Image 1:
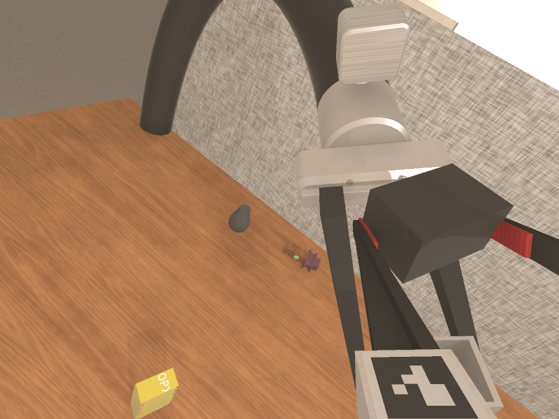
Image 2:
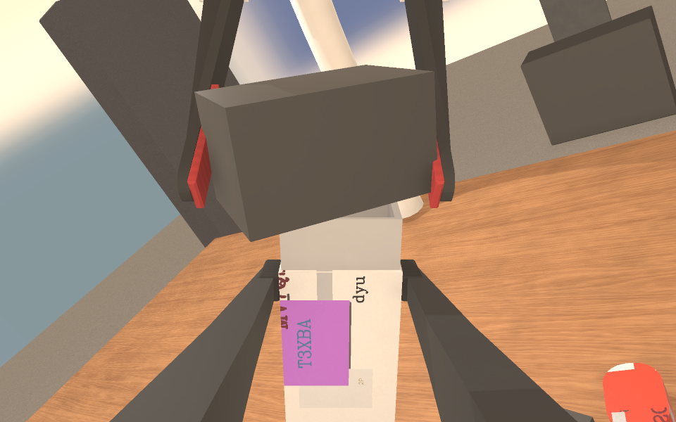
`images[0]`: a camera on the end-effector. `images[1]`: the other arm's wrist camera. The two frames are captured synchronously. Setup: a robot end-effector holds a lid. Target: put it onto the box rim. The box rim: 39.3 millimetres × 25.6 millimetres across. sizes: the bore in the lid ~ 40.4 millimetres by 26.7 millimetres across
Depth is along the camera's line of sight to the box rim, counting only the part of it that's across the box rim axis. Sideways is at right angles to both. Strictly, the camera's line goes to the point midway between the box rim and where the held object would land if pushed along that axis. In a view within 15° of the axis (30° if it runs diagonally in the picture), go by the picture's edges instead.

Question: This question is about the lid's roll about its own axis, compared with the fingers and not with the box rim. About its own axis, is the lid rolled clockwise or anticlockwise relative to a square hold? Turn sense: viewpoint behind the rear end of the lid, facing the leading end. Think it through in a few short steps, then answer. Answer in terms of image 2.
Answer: Across its leading end, its midline runs from [231, 218] to [402, 175]
Square in the fingers, that would run from [230, 204] to [416, 186]
So it's rolled about 25° anticlockwise
=> anticlockwise
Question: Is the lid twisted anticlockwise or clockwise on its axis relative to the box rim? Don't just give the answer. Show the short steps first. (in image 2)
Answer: Across its leading end, its midline runs from [231, 218] to [402, 175]
Matched to the box rim, that would run from [230, 204] to [416, 186]
So it's rolled about 25° anticlockwise
=> anticlockwise
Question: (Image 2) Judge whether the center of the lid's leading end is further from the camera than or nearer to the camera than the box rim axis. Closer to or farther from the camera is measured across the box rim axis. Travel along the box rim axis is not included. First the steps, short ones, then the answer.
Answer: Image 2: leading end at [322, 195], box rim at [340, 204]
Image 1: leading end at [419, 240], box rim at [434, 369]
Let g be the gap along the axis, d the offset away from image 2's camera, and s the offset to the right in image 2
s ≈ -5.0 mm
In image 2 it looks 2.1 mm out along the axis: 0.93 g + 0.36 d + 0.01 s = 2.1
In image 1 it looks 43.2 mm out along the axis: 0.43 g - 0.65 d - 0.63 s = 43.2
Solving: g = 20.8 mm, d = -47.8 mm
=> nearer
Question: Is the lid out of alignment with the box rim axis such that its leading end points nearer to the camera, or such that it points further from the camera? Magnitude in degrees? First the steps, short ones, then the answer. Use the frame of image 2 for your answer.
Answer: Leading end at [322, 195]
20 mm back along its center line: [312, 112]
If it were straight, that would be at [321, 111]
The difference has a component of 0.1 px further from the camera
At about 0.86 px/mm, that's 0.1 / 0.86 = 0.1 mm
Its rear end leans asin(0.1 / 20) = 0° that way
=> 0°
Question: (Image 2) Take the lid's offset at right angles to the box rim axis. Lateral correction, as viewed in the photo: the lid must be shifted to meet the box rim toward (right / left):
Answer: Right
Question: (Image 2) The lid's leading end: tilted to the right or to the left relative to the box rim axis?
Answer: right
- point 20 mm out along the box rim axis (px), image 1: [447, 348]
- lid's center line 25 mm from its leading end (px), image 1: [438, 200]
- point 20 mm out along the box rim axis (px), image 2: [340, 147]
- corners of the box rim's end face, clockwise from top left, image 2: [286, 191], [394, 191], [402, 219], [278, 219]
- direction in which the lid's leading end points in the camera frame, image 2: [0.10, 0.92, 0.37]
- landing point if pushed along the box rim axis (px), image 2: [323, 272]
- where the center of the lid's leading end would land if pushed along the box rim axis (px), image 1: [411, 267]
